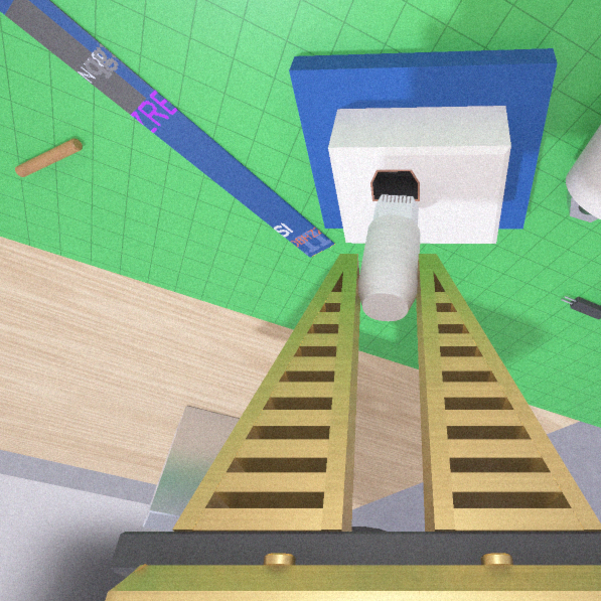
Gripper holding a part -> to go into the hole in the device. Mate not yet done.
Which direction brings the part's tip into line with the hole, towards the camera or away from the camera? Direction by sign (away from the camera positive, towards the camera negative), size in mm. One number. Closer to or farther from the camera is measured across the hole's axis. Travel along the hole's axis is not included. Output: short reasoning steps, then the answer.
Tip at x=396, y=209, hole at x=395, y=185
Gap along the axis ≈ 6.0 mm
Pushed straight in, it lands at x=397, y=196
Its miss has a component of 10.6 px away from the camera
Scale that way ≈ 2.43 px/mm
Offset = 10.6 / 2.43 = 4.4 mm
=> -4.4
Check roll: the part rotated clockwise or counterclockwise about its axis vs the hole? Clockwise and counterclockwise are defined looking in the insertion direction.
Clockwise
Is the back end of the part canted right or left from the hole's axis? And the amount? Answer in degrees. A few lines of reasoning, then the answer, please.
Tip at x=396, y=209
30 mm back along its center line: x=389, y=275
If it were straight, that would be at x=390, y=282
The difference has a component of 2.0 px left
At about 3.62 px/mm, that's 2.0 / 3.62 = 0.6 mm
Its back end leans asin(0.6 / 30) = 1° that way, so its tip points right
=> Left, 1°
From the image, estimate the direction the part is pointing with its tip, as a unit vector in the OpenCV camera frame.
[0.08, -0.72, 0.69]
